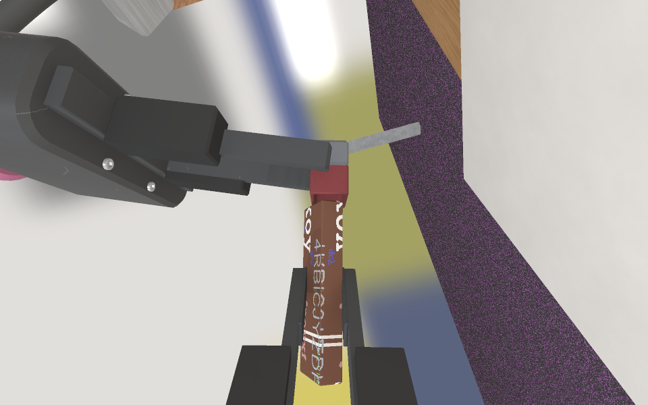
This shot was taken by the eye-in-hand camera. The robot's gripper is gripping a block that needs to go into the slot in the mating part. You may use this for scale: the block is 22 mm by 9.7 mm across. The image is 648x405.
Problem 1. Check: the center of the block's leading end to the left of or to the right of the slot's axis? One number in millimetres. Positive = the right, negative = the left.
-3

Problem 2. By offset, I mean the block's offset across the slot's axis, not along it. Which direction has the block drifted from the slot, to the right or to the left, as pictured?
It has drifted to the left.

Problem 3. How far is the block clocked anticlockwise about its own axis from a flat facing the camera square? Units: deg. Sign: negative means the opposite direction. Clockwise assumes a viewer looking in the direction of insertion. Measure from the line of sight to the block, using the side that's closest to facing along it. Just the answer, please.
-22

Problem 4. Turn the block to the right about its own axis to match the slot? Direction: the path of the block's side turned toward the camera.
no

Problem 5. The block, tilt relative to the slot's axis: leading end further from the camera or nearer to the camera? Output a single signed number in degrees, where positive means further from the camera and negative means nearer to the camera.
0

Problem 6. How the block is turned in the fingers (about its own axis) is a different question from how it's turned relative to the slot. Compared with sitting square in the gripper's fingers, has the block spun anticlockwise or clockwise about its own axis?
clockwise
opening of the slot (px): (328, 201)
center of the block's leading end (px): (322, 205)
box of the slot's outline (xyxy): [313, 194, 345, 207]
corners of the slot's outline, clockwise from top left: (313, 194), (345, 194), (342, 207), (314, 207)
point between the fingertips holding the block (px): (324, 277)
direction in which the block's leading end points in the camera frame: [0.02, -0.97, 0.23]
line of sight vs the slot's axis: 77°
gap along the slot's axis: 2 mm
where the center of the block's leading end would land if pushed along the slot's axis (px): (322, 201)
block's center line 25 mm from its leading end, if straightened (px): (321, 262)
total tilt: 0°
